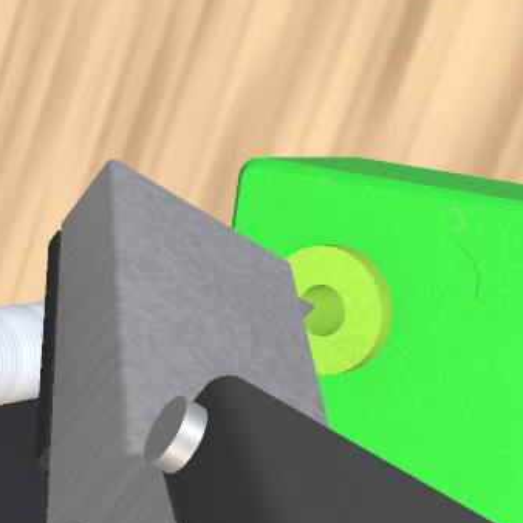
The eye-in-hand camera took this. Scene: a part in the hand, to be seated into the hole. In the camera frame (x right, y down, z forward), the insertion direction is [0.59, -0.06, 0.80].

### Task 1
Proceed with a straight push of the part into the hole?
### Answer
Yes. It's lined up and straight, so guide it straight in.
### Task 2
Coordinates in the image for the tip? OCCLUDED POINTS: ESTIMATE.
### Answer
(312, 306)
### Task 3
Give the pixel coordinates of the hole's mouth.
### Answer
(321, 310)
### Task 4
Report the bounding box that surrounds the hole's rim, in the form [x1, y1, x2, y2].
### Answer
[298, 284, 345, 336]
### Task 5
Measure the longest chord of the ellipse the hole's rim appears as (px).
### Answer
52 px
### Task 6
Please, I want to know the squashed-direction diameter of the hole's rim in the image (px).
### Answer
47 px
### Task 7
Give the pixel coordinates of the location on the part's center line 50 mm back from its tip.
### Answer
(67, 344)
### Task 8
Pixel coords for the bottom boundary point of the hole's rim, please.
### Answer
(325, 336)
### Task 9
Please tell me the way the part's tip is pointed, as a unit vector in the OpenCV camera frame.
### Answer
[0.59, -0.06, 0.80]
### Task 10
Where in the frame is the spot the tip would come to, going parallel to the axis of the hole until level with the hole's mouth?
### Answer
(317, 305)
